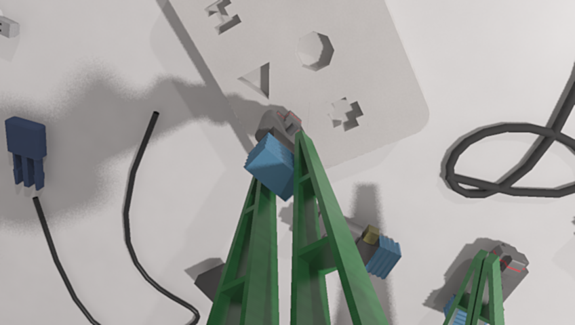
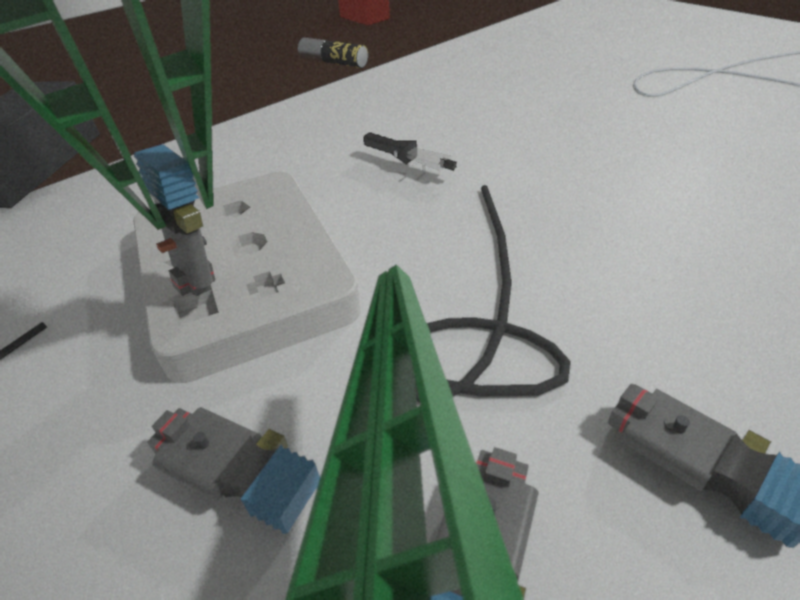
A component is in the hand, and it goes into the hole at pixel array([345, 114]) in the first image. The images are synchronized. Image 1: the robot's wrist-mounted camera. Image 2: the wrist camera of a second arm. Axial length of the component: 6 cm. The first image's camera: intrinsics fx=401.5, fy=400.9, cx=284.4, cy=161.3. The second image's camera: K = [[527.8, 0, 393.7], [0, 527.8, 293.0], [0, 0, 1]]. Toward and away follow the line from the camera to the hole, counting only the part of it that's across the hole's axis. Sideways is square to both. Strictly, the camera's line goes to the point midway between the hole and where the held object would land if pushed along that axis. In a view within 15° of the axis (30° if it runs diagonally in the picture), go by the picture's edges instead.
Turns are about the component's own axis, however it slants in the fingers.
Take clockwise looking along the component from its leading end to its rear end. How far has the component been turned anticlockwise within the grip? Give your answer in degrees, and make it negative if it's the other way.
-11
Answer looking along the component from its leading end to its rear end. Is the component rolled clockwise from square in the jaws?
Yes
